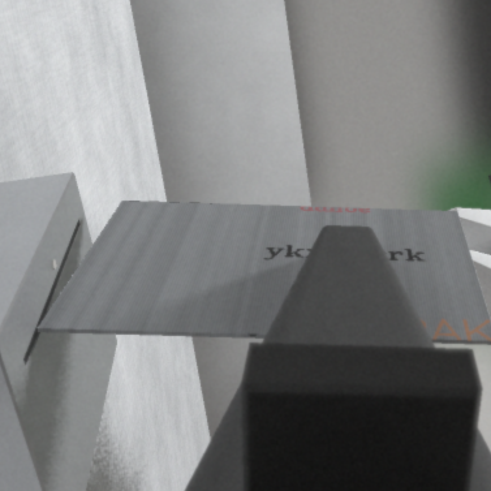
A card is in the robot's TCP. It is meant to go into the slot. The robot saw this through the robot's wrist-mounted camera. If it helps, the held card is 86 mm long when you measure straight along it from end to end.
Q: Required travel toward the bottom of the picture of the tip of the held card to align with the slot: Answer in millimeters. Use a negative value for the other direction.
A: 4.2
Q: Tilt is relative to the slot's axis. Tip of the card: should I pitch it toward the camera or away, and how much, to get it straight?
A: Toward, 5°
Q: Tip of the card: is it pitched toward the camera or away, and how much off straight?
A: Away, 5°
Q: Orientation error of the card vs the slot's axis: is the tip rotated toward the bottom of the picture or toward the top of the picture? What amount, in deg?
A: Up, 11°
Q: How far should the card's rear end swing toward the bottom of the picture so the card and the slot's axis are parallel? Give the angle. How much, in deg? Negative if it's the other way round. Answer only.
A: -11
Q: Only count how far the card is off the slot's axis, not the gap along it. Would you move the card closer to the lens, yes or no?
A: Yes
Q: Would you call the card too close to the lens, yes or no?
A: No
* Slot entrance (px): (57, 280)
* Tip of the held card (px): (85, 255)
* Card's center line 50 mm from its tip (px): (313, 262)
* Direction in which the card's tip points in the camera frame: [-1.00, -0.03, -0.02]
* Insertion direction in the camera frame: [-0.98, 0.14, -0.13]
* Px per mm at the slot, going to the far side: 1.4
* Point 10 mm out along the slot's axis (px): (106, 272)
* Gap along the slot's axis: 4.6 mm
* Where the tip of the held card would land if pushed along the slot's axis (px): (64, 259)
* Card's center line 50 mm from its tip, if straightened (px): (310, 219)
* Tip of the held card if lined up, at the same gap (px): (79, 276)
